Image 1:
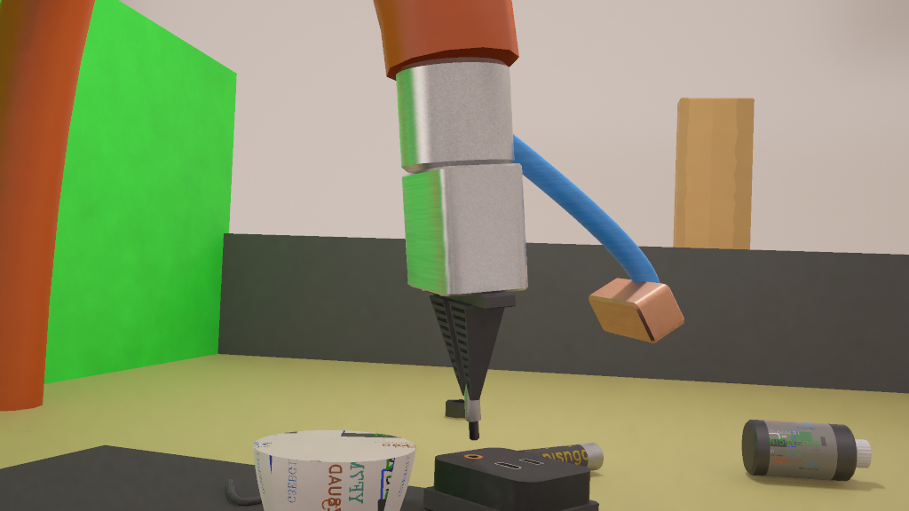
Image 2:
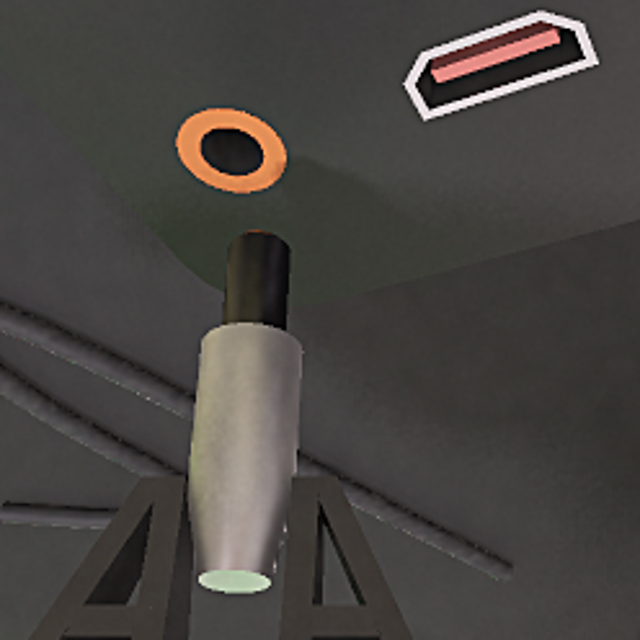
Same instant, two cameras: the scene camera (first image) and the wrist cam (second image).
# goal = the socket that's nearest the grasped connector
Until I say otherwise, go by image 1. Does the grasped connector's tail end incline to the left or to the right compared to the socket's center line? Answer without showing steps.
left

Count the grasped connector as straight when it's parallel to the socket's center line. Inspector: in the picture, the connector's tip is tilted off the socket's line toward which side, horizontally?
Right

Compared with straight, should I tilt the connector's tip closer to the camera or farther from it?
Closer to the camera.

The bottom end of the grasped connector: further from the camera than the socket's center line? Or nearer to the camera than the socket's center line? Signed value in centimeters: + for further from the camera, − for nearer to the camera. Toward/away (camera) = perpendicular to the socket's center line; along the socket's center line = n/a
-0.41

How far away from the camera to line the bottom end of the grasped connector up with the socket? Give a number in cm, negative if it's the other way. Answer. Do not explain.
0.41

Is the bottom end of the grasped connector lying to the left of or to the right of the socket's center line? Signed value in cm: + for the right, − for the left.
0.02

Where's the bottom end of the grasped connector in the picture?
[474, 439]

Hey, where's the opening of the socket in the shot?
[473, 456]

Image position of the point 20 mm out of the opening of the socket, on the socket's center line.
[474, 420]

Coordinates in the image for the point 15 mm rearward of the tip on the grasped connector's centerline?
[472, 412]

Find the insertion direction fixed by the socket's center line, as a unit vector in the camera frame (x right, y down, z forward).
[-0.04, 1.00, -0.03]

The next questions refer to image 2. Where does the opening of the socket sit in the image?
[231, 151]

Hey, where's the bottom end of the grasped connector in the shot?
[260, 243]

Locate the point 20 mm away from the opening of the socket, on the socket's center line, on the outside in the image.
[196, 318]

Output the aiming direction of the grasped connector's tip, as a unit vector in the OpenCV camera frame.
[0.00, -0.90, 0.43]

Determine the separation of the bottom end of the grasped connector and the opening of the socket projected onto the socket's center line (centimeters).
1.01

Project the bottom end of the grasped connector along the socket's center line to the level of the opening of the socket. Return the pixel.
[275, 163]

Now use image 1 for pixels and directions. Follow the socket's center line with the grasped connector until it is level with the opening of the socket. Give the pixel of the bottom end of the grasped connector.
[473, 458]

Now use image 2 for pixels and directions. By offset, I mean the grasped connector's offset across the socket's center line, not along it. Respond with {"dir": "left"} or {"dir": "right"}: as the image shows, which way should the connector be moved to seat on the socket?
{"dir": "left"}

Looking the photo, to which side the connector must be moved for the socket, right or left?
Left
